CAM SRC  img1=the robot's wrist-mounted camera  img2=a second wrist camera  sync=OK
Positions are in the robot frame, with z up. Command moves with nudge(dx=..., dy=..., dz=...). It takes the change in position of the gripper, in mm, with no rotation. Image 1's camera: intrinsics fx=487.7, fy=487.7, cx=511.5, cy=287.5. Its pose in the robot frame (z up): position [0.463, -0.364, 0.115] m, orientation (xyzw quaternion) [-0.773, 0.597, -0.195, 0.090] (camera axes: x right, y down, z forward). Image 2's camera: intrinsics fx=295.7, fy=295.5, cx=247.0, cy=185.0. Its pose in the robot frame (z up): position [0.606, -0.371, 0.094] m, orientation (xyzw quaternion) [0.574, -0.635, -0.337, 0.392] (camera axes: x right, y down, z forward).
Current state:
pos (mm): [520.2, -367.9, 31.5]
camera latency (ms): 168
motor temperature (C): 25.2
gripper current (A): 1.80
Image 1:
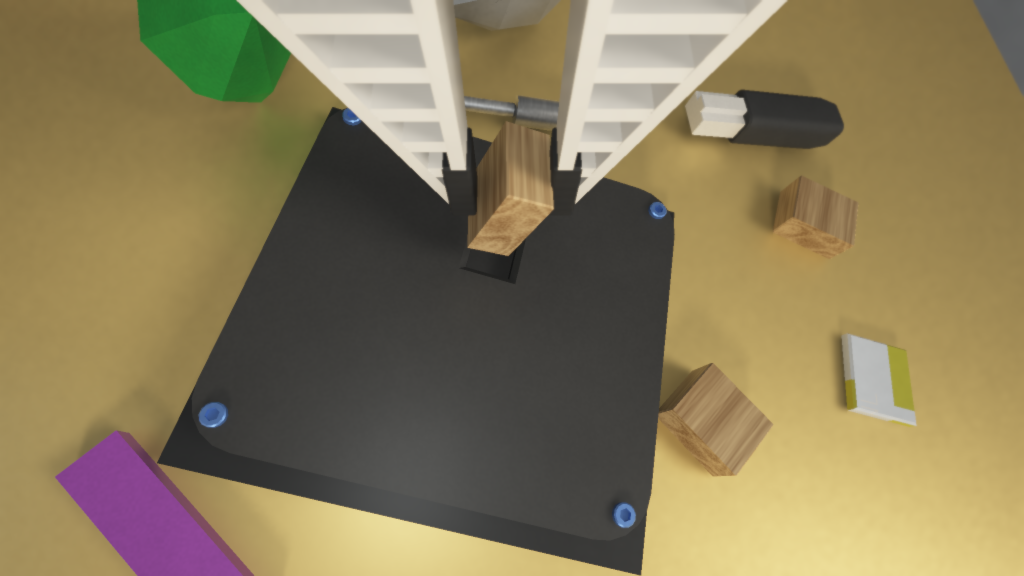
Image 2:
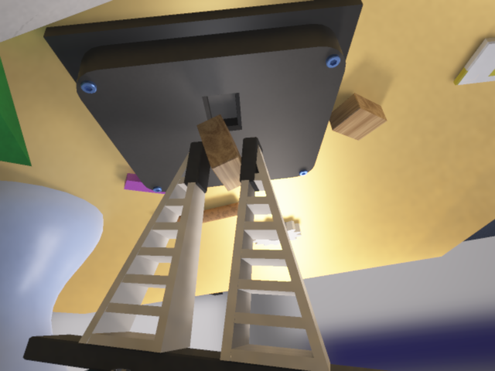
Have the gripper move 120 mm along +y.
nudge(dx=0.0, dy=120.0, dz=0.0)
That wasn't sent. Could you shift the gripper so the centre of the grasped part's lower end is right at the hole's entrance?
nudge(dx=0.8, dy=-3.3, dz=-8.1)
